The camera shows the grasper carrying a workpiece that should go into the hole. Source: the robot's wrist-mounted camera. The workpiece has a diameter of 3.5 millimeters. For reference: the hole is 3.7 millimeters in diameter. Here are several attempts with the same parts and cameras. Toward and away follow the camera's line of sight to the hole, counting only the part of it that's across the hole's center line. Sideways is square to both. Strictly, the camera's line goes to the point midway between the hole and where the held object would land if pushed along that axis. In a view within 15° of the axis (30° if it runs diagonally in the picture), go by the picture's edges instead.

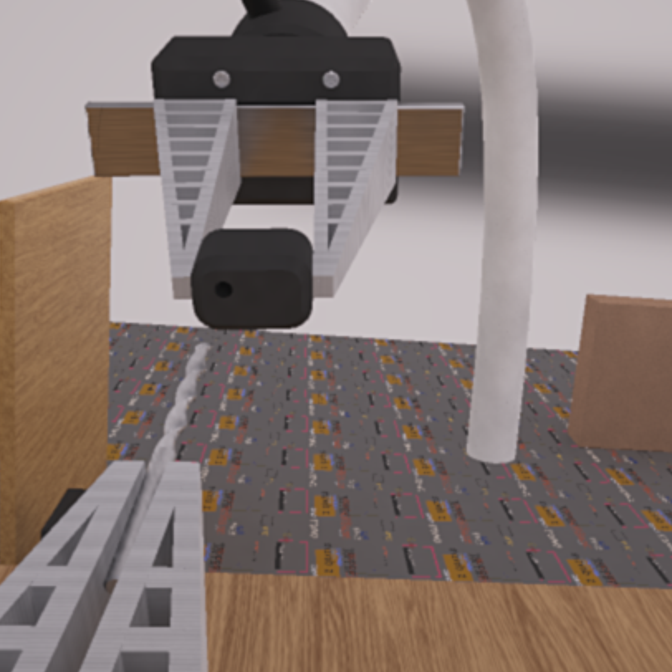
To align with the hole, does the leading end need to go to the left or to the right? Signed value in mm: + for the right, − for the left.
1.0

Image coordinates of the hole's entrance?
[223, 289]

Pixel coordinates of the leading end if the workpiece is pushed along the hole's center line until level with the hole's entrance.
[216, 295]

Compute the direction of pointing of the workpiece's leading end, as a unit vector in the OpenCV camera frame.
[0.00, -0.46, 0.89]

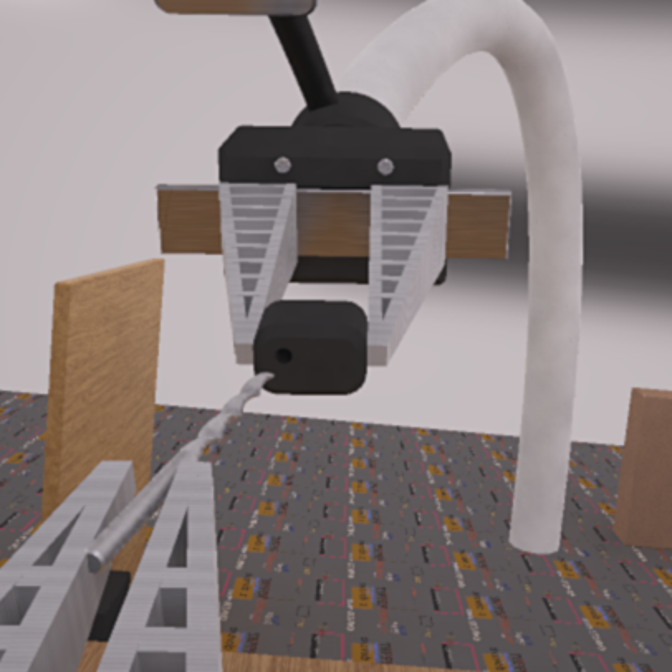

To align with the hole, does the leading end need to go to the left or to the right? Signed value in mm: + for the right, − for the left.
2.5

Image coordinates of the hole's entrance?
[283, 355]

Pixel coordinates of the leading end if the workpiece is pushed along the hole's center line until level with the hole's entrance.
[280, 321]

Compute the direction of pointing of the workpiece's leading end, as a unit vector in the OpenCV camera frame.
[0.23, -0.31, 0.92]

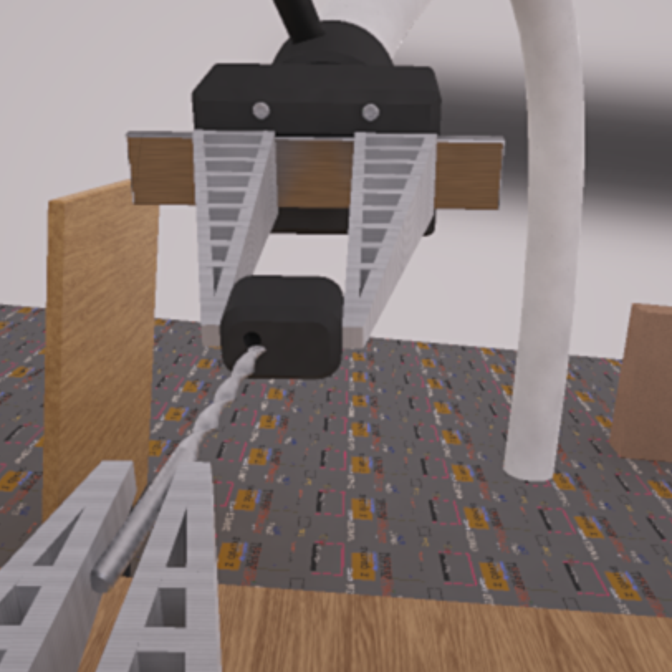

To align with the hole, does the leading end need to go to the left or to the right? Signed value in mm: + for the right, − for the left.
-1.4

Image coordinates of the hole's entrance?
[252, 339]

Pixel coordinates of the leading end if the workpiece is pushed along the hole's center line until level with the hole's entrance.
[267, 309]

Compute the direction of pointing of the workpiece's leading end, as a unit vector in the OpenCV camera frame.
[0.20, -0.44, 0.87]

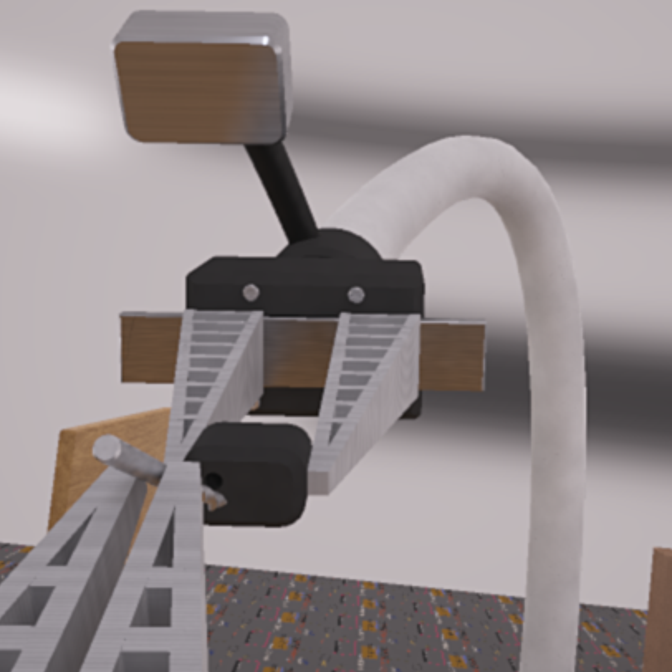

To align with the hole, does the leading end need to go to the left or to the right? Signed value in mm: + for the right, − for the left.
-2.5

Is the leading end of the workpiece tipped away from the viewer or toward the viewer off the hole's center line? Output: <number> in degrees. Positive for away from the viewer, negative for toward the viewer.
26

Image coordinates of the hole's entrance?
[213, 481]

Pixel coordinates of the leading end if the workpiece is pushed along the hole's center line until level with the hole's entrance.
[227, 481]

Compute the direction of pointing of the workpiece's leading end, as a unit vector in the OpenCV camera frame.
[0.05, 0.31, 0.95]

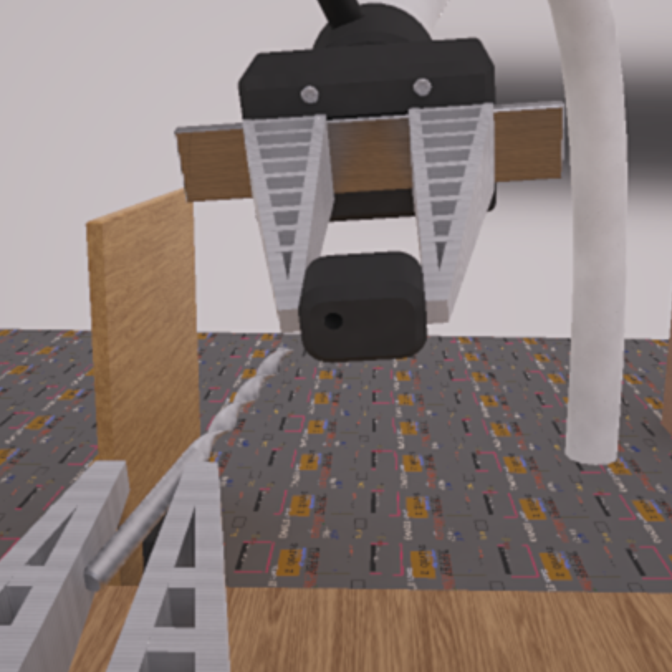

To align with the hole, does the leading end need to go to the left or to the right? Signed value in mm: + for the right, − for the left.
7.9

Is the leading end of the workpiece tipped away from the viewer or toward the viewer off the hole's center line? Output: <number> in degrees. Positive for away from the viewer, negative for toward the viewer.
-4

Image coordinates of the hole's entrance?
[333, 321]

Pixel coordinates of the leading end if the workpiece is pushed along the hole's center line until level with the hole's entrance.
[291, 319]

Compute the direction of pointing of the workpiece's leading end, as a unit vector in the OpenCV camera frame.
[0.31, -0.44, 0.84]

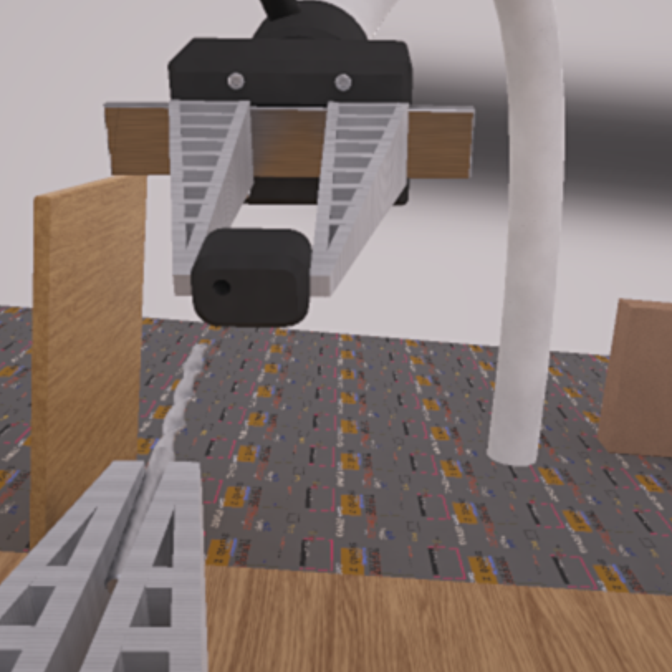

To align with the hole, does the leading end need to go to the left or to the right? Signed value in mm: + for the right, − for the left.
0.0

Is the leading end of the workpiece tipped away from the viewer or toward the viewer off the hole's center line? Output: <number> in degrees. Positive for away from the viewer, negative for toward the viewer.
0

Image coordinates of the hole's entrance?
[221, 287]

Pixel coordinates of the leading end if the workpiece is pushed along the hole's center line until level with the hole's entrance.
[221, 287]

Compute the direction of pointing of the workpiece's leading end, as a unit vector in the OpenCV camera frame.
[-0.01, -0.45, 0.89]
